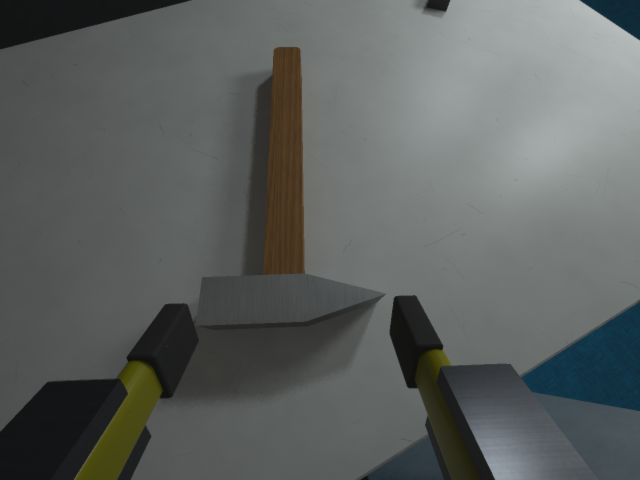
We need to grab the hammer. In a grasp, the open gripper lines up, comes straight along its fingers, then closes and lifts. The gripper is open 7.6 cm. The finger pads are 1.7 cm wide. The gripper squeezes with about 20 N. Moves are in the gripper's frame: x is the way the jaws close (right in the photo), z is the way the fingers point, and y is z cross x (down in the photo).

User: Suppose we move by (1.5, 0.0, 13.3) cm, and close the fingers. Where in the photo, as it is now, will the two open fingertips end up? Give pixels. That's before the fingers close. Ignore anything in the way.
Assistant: (275, 205) and (367, 202)

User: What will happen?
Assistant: A finger hits the hammer on the way in.
